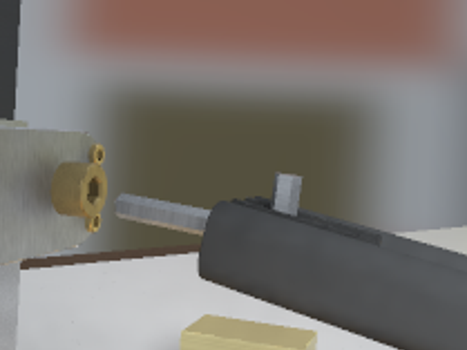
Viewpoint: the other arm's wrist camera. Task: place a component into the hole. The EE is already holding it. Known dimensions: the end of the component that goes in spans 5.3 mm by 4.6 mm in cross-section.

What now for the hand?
Swing the component's rear end 5° up in the image, pivoting on its tip. Shift the component 2.5 mm up in the image. Then guide it straight in.
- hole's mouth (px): (94, 190)
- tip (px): (119, 204)
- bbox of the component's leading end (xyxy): [113, 193, 124, 216]
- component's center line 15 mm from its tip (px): (183, 218)
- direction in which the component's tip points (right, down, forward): [-0.91, -0.14, 0.39]
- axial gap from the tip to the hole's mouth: 6.3 mm
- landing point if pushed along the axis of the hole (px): (93, 202)
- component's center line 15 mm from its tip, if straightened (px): (184, 211)
